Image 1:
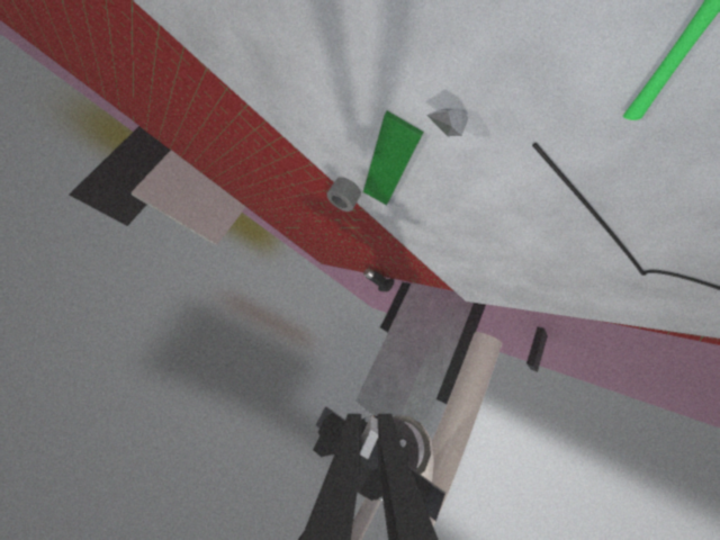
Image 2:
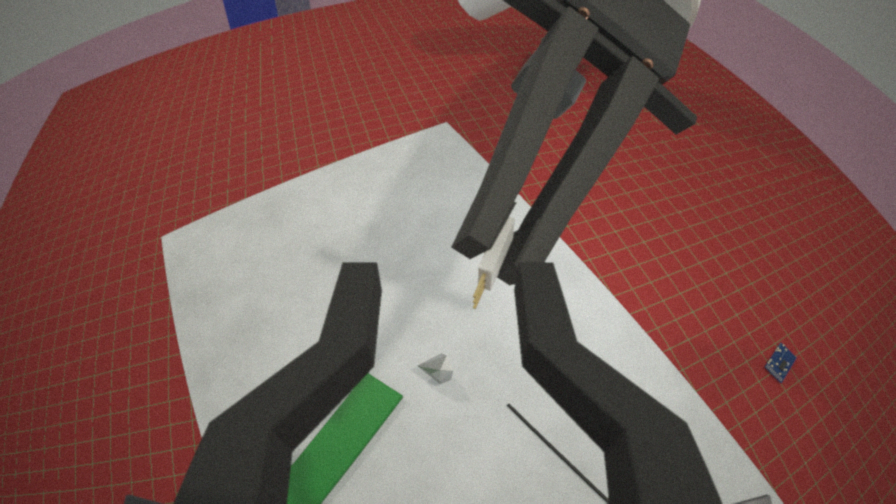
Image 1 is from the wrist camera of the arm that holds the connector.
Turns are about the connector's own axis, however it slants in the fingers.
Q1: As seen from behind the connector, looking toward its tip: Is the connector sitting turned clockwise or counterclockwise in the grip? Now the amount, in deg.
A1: Clockwise, 27.2°

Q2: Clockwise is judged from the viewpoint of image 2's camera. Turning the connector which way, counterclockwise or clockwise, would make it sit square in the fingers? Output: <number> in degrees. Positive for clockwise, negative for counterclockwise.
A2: 27.2

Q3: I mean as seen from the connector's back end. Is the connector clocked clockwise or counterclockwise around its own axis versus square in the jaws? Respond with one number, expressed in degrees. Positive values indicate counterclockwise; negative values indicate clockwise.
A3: -27.2

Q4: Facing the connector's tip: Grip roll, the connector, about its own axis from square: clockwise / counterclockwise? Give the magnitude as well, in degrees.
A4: Counterclockwise, 27.2°

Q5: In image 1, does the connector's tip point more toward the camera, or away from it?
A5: Away
